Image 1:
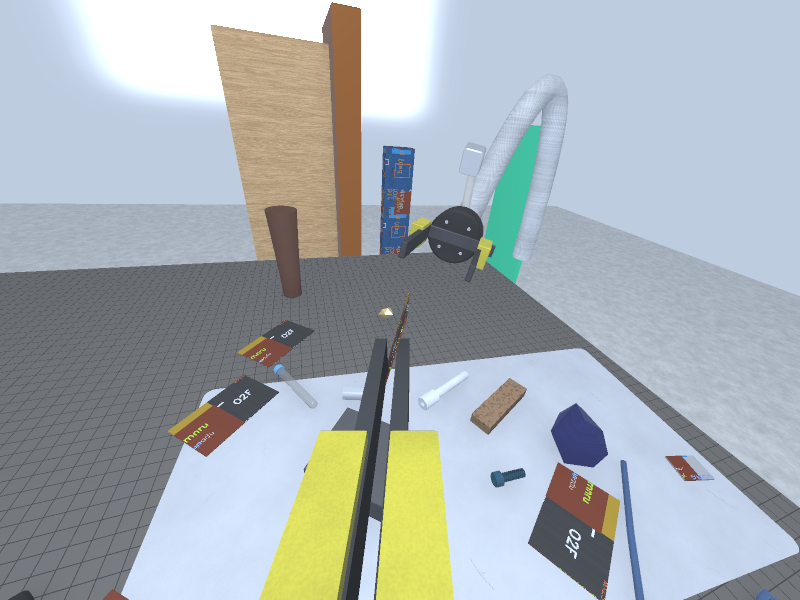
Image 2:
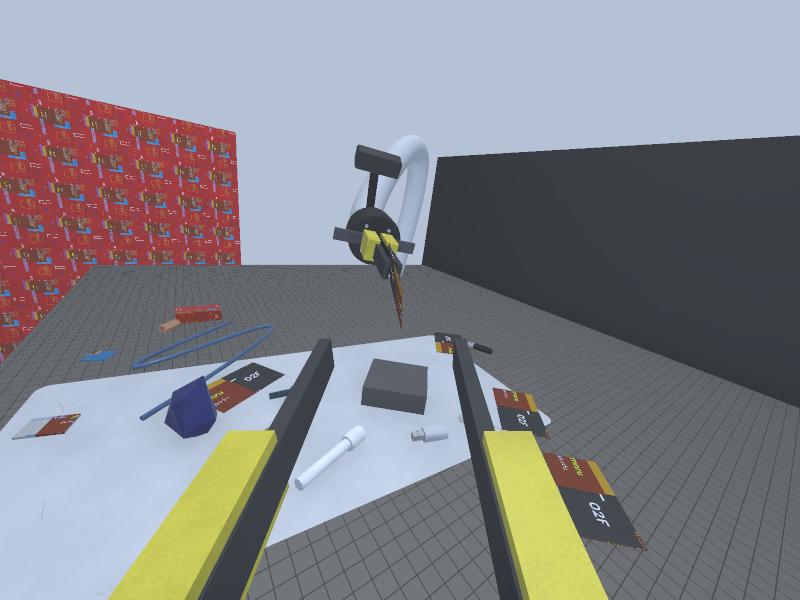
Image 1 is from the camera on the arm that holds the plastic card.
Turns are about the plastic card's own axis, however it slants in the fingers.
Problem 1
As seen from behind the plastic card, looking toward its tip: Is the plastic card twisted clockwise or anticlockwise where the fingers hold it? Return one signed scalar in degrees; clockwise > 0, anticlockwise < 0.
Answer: 17.5
